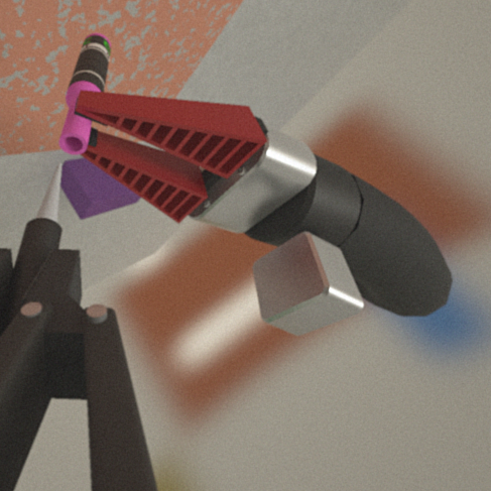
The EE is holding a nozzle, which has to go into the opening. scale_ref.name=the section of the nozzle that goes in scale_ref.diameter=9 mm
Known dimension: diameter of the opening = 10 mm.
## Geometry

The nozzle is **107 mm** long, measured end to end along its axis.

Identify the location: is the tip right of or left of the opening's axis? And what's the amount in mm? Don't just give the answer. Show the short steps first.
Tip at (59, 164), opening at (73, 144)
Gap along the axis ≈ 14.2 mm
Pushed straight in, it lands at (65, 144)
Its miss has a component of 7.5 px left
Scale that way ≈ 2.02 px/mm
Offset = 7.5 / 2.02 = 3.7 mm
Final answer: left, 3.7 mm
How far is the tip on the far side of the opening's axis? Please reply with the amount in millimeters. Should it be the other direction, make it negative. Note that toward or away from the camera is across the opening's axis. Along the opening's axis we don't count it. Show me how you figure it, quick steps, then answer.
Tip at (59, 164), opening at (73, 144)
Gap along the axis ≈ 14.2 mm
Pushed straight in, it lands at (65, 144)
Its miss has a component of 2.6 px farther from the camera
Scale that way ≈ 1.49 px/mm
Offset = 2.6 / 1.49 = 1.7 mm
Final answer: 1.7
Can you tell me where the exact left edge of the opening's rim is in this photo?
(63, 141)
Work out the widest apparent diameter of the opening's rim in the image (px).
20 px
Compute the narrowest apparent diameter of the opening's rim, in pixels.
15 px
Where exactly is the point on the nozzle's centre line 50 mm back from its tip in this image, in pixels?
(36, 262)
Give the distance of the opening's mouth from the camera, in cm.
15.9 cm
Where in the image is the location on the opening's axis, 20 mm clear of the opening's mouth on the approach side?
(66, 172)
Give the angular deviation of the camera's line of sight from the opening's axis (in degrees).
41 deg
